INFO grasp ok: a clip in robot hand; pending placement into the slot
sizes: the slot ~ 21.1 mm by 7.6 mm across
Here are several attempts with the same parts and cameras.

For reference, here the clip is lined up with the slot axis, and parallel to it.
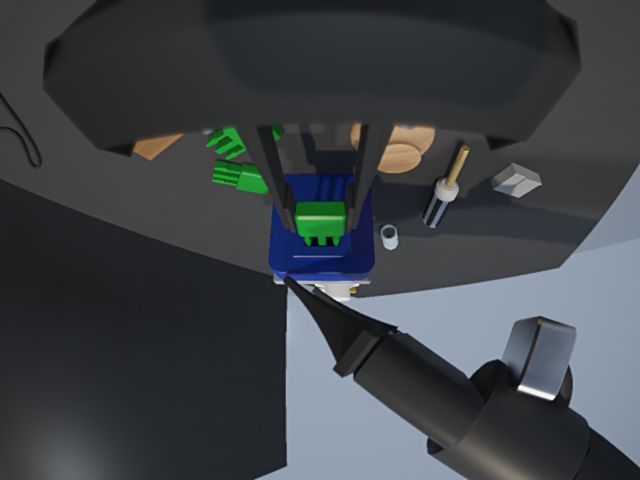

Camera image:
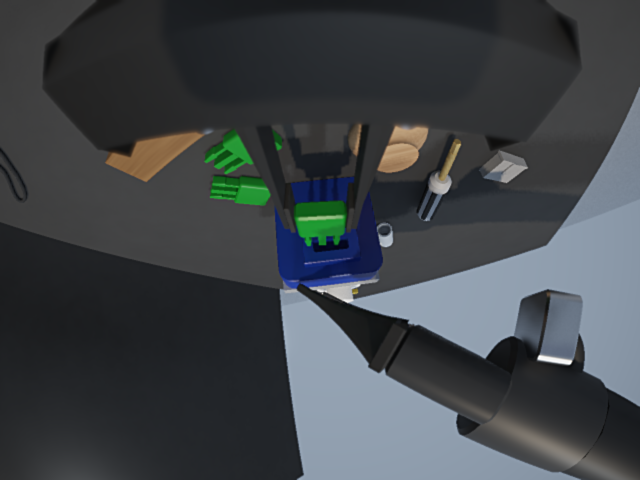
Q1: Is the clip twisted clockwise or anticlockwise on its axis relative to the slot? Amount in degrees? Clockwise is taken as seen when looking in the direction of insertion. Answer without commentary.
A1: Clockwise, 4 degrees
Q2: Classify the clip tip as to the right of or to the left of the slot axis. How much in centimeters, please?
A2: Left, 0.50 cm
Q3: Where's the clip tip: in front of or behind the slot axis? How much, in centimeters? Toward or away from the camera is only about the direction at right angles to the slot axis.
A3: Behind, 0.13 cm
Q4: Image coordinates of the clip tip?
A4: (322, 240)
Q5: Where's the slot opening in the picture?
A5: (330, 244)
